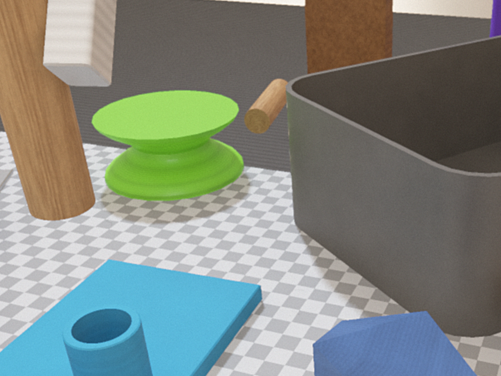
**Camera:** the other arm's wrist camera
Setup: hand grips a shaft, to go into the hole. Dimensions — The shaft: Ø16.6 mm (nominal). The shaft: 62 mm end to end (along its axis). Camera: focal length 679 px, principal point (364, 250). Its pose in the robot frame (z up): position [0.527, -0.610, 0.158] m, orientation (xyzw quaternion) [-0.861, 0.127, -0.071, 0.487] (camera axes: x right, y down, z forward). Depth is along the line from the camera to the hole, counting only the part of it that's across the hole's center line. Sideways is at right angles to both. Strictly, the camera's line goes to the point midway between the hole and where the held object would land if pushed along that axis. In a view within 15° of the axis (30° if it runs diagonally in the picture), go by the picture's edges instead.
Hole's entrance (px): (101, 325)
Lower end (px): (62, 204)
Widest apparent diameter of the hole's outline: 62 px
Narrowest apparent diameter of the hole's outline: 33 px
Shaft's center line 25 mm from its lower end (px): (39, 115)
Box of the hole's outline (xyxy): [70, 308, 131, 343]
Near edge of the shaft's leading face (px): (66, 219)
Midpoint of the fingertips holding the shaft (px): (19, 75)
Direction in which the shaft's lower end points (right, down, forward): [-0.01, 0.84, 0.55]
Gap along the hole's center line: 43.0 mm
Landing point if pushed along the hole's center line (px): (96, 333)

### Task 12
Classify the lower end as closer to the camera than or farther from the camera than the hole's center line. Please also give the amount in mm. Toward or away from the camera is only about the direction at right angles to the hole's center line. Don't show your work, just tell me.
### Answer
3.5 mm closer

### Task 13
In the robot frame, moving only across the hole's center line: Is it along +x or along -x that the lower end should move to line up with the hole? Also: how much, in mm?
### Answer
1.5 mm +x

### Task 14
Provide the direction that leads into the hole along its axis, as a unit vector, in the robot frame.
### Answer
[0.00, 0.00, -1.00]

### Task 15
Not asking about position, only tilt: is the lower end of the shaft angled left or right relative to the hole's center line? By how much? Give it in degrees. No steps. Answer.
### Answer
0.5 degrees right

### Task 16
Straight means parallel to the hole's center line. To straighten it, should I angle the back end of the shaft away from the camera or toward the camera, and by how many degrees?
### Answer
Away from the camera, 2.2 degrees

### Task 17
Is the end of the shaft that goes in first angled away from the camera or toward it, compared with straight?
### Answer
away

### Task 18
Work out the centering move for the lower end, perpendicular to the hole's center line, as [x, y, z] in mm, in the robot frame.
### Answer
[1.5, 3.8, 0.0]

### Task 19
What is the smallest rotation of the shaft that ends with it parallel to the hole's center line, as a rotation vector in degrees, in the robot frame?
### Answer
[-2, 0, 0]

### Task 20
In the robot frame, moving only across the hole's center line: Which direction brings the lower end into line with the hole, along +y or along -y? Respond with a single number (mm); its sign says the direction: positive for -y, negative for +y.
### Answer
-3.8
